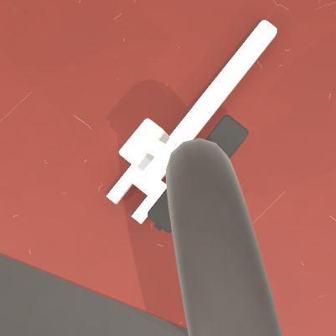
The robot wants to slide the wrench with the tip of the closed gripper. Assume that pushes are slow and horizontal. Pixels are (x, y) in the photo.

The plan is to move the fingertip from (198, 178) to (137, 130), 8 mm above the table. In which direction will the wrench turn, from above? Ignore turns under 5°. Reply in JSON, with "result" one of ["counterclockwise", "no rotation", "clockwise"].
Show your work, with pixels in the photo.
In the photo, it goes mostly left.
The center of mass is at (191, 125).
The push's line passes below the center of mass.
Pushing left, below the center of mass, turns it clockwise.
Answer: {"result": "clockwise"}
